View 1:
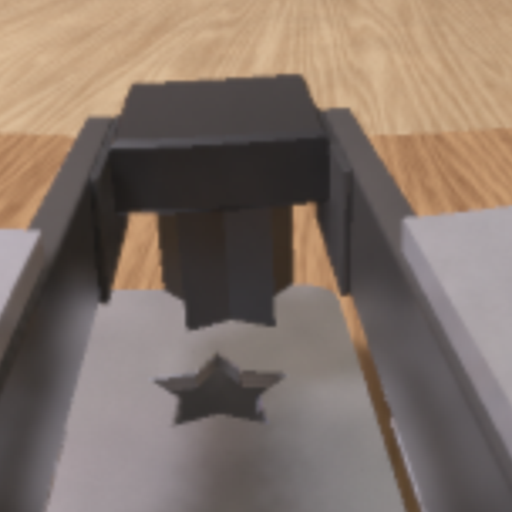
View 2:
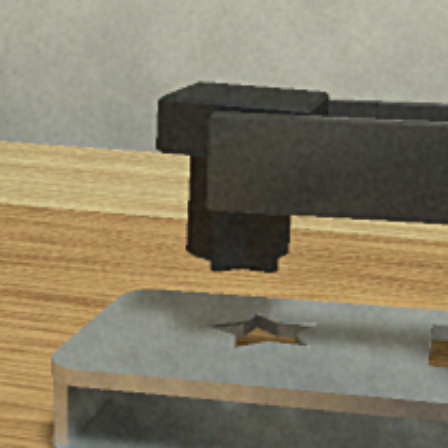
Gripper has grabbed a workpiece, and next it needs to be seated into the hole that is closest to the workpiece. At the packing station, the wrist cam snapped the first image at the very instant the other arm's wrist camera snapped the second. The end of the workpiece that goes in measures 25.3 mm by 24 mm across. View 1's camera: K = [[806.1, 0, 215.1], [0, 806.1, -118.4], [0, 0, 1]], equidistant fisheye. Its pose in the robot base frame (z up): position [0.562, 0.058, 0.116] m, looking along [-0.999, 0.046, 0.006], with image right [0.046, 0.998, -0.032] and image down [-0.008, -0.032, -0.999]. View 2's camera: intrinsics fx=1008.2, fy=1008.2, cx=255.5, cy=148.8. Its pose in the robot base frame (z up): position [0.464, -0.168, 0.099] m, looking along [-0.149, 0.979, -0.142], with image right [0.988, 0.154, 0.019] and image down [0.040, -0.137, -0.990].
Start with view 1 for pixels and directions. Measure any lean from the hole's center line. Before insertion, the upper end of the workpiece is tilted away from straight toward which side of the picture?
Left

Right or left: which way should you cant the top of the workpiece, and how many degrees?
Right, 2 degrees

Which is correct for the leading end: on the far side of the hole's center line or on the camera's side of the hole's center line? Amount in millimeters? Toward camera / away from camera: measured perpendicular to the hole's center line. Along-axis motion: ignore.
Far side, 7 mm

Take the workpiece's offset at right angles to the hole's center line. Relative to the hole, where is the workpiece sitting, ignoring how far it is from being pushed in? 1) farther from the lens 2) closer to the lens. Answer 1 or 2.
1

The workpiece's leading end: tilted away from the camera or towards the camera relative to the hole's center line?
Away

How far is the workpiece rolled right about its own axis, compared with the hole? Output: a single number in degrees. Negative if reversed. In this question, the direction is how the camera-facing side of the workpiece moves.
0

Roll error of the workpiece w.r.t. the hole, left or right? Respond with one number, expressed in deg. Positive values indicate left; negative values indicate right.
0

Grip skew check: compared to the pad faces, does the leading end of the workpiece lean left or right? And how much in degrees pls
Right, 2°
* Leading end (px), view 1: (229, 303)
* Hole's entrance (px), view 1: (218, 389)
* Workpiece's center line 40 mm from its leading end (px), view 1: (217, 107)
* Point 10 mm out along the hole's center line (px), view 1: (217, 347)
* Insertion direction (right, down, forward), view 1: [0.03, 1.00, -0.01]
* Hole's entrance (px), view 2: (264, 330)
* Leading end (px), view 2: (239, 261)
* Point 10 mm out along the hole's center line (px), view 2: (265, 289)
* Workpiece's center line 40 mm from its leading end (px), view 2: (248, 96)
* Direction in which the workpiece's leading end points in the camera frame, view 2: [-0.06, 0.98, 0.18]
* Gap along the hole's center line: 16 mm
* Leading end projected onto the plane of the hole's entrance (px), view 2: (238, 324)
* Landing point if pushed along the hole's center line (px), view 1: (232, 369)

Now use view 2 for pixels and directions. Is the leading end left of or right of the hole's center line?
Left
